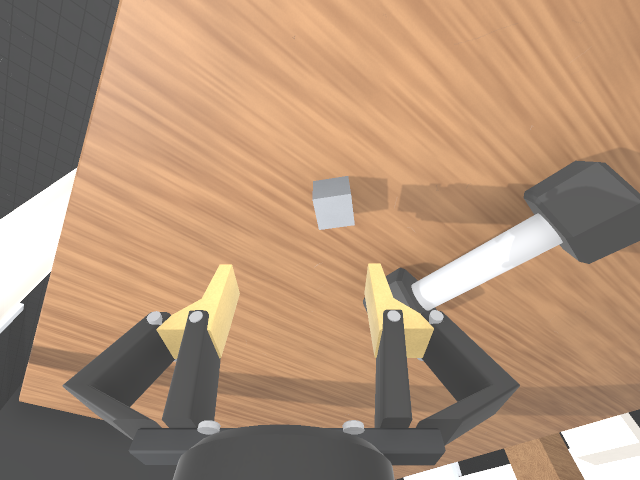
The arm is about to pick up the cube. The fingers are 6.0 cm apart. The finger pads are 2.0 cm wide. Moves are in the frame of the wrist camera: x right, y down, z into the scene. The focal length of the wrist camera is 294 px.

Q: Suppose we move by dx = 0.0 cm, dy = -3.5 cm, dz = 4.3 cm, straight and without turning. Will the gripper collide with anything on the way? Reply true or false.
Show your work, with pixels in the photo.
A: Path of the gripper's tip: [301, 279] to [305, 212]
Height above the table: 9.0 cm to 3.4 cm
Nothing is in the way.
Answer: false

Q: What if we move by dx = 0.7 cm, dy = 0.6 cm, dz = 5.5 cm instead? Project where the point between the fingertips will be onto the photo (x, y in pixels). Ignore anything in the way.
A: [317, 276]

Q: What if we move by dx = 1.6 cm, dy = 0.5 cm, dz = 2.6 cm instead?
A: [333, 281]

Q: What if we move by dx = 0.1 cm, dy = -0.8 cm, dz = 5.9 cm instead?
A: [308, 255]

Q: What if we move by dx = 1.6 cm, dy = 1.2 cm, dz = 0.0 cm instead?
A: [336, 306]

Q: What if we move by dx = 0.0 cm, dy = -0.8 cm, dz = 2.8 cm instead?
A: [304, 258]

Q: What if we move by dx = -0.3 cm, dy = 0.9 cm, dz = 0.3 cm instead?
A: [294, 298]

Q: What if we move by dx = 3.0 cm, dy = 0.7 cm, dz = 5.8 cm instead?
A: [353, 278]
